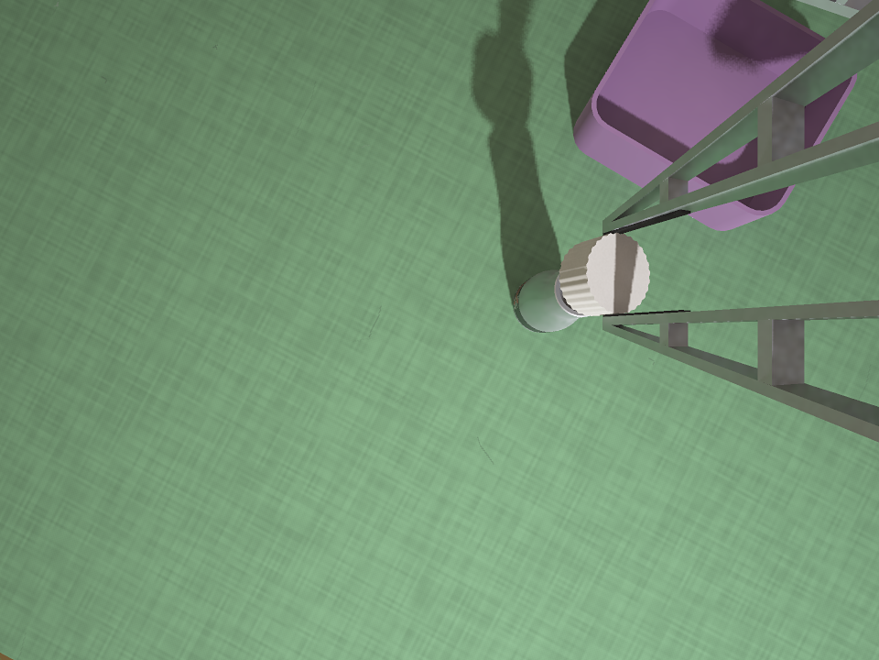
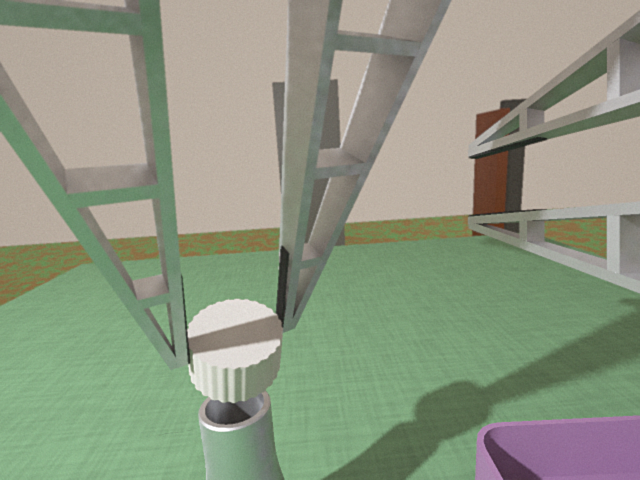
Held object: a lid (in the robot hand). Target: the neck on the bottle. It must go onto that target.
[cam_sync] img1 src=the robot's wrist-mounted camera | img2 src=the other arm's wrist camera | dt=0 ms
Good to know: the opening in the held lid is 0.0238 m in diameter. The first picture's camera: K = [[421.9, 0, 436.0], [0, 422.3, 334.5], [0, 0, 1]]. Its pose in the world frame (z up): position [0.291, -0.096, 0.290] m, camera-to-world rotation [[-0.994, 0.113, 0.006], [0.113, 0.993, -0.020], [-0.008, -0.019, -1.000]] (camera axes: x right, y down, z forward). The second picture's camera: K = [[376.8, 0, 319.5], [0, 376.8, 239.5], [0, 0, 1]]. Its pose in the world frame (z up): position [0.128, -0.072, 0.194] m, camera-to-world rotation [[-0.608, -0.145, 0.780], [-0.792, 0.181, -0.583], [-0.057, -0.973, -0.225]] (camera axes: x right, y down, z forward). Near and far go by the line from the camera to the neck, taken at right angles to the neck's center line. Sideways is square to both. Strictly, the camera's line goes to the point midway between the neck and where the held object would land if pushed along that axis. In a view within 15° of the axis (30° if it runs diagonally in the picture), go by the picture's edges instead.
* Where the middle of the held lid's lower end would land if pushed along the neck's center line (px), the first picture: (578, 283)
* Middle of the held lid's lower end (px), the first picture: (589, 278)
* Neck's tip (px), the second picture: (234, 404)
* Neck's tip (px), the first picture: (582, 289)
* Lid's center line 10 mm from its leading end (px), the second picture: (235, 341)
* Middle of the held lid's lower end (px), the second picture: (235, 363)

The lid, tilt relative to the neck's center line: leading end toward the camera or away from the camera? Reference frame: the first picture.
Toward

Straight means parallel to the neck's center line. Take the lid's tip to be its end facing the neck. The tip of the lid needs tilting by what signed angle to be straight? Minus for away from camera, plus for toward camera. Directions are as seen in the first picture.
-19°
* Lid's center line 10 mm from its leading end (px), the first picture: (609, 275)
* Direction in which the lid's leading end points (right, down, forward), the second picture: [-0.12, 0.85, 0.52]
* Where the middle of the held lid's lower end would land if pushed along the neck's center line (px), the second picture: (240, 399)
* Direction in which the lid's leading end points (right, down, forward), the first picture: [-0.35, 0.00, 0.94]
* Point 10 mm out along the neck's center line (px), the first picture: (591, 285)

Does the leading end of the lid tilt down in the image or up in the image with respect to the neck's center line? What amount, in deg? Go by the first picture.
Up, 9°
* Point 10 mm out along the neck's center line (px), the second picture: (231, 376)

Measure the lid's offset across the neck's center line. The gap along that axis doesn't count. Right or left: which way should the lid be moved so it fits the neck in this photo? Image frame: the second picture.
left

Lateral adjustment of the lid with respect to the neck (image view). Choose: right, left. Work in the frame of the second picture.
Left
